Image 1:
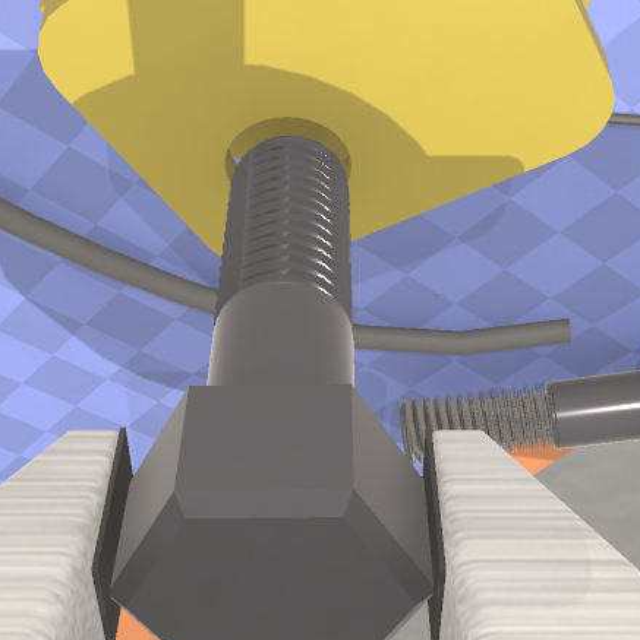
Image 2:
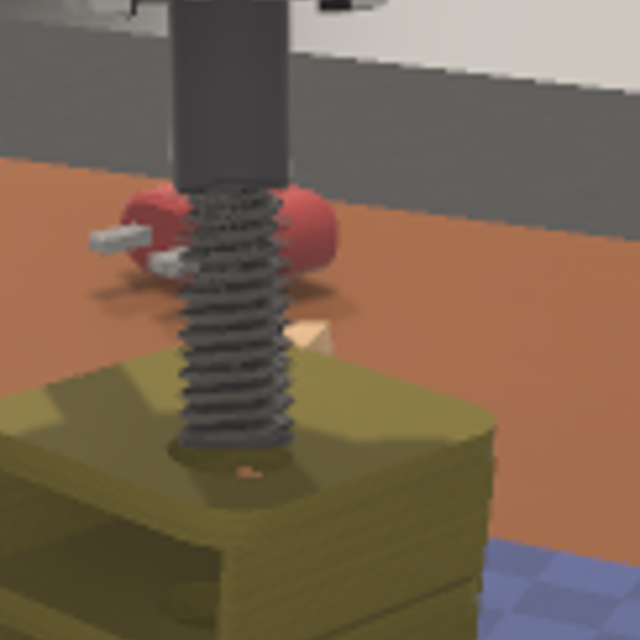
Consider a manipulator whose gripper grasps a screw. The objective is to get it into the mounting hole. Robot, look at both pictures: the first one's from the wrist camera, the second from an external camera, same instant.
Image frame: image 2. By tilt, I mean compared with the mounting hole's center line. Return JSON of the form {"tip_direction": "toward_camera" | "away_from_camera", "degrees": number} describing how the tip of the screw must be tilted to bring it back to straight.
{"tip_direction": "away_from_camera", "degrees": 14}
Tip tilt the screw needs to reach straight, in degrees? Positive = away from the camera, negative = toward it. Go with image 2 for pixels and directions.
+14°
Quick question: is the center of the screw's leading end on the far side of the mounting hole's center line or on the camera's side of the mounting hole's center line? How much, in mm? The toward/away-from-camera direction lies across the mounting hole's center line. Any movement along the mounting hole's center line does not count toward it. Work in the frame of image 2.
camera's side, 2.0 mm
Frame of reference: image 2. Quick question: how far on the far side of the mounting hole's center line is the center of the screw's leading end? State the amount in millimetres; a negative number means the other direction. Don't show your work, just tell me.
-2.0
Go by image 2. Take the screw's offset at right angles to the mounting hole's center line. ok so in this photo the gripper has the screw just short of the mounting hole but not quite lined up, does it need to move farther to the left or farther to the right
farther to the left
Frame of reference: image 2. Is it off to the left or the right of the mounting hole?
right
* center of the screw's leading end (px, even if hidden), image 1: (290, 187)
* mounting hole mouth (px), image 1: (288, 166)
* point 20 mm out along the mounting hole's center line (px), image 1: (286, 256)
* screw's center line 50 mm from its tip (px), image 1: (281, 374)
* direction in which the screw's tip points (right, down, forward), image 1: [0.00, -0.67, 0.75]
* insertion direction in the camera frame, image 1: [0.00, -0.83, 0.55]
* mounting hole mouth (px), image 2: (229, 452)
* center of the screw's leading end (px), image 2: (237, 443)
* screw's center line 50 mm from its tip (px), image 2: (231, 135)
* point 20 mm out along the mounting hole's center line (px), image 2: (238, 337)
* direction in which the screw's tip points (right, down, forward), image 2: [0.03, 0.99, 0.15]
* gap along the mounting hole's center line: 2.5 mm
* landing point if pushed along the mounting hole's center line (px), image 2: (236, 457)
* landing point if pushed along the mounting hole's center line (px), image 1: (290, 176)
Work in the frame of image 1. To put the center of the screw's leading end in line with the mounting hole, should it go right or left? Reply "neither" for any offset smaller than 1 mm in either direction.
neither
